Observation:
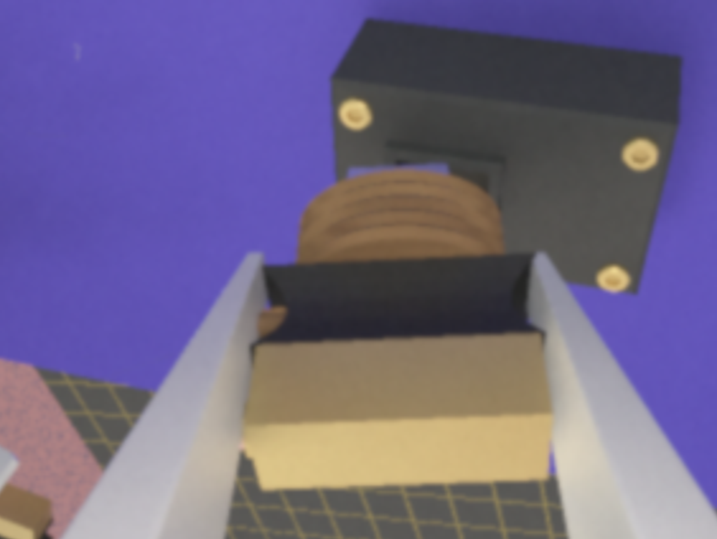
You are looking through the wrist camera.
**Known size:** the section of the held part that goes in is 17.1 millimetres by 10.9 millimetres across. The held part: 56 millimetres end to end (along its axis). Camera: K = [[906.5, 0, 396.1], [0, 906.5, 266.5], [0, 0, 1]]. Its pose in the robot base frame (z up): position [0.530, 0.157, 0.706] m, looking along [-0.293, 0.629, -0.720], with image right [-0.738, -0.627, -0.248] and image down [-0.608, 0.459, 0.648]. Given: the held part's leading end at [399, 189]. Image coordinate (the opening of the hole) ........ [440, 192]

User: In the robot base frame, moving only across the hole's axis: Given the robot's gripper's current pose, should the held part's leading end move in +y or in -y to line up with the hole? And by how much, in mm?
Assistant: +y, 3.9 mm
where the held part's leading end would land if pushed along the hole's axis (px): [417, 148]
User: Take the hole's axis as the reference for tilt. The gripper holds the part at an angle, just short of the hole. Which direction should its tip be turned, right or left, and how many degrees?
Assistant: Right, 14 degrees
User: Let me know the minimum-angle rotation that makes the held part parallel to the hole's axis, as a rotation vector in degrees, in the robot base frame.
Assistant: [-9, 11, 0]
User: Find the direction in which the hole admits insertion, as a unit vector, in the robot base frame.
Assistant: [0.00, 0.00, -1.00]
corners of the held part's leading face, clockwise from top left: [350, 168], [445, 163], [446, 210], [356, 215]
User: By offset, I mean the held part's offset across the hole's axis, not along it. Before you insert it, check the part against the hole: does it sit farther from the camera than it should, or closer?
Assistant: Closer
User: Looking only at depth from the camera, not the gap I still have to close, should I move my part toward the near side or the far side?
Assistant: Toward the far side.
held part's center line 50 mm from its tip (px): [400, 416]
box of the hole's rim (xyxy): [395, 160, 489, 224]
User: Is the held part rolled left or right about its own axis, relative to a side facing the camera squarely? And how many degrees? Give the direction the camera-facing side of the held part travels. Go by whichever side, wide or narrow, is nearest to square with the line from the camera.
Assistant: left, 3°
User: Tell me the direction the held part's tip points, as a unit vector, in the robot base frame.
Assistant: [0.19, 0.15, -0.97]
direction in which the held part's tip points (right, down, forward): [0.00, -0.67, 0.74]
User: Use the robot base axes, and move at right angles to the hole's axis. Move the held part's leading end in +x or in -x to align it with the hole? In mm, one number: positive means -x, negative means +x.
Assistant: 9.7
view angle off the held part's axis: 38°
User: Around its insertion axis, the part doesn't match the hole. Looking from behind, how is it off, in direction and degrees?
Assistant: Counter-clockwise by 4°
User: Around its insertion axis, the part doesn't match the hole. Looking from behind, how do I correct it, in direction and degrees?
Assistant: Clockwise by 4°
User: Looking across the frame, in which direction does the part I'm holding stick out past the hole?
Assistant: To the left.
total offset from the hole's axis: 10.5 mm
